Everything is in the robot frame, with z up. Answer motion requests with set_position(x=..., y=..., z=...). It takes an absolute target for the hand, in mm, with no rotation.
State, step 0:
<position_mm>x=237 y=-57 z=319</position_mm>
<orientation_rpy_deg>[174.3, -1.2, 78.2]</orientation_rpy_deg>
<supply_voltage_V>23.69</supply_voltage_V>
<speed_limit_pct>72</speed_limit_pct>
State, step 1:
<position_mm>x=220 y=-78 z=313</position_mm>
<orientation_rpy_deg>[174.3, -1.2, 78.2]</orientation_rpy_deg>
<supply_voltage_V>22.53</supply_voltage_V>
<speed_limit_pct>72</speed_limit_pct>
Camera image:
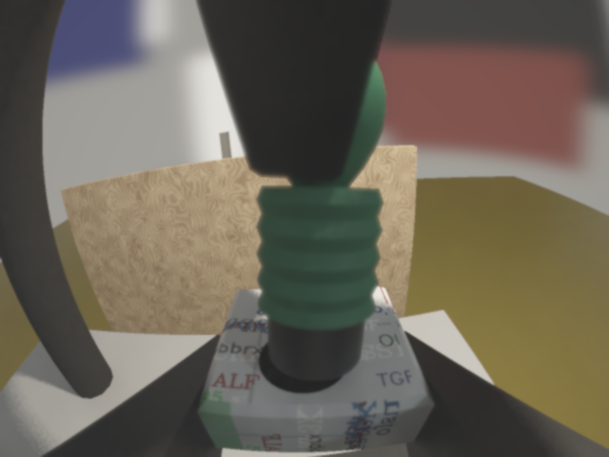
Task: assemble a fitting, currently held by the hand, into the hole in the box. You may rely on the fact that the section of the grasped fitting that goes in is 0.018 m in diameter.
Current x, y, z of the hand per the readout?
x=220 y=-78 z=313

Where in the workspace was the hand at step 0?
x=237 y=-57 z=319
